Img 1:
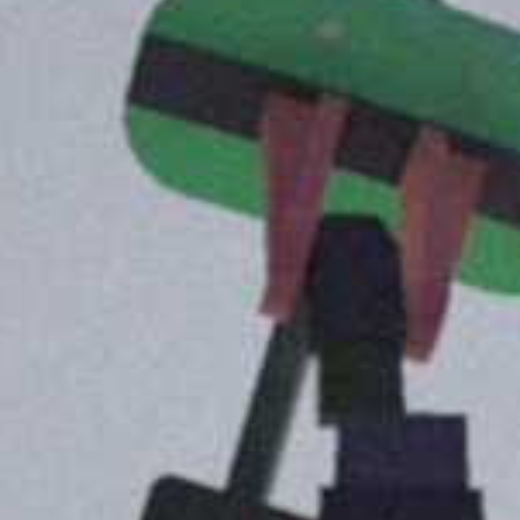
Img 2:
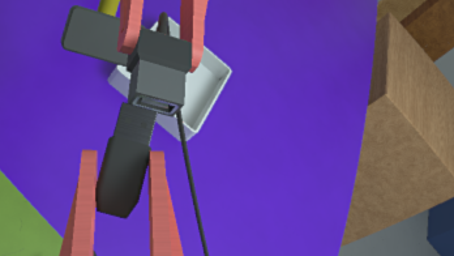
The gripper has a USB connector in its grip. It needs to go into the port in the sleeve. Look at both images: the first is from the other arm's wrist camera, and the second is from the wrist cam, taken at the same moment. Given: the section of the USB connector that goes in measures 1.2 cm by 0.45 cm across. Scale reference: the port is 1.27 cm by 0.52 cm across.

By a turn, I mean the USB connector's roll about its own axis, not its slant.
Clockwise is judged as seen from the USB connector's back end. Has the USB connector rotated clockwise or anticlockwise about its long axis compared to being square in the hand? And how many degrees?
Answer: 7° clockwise
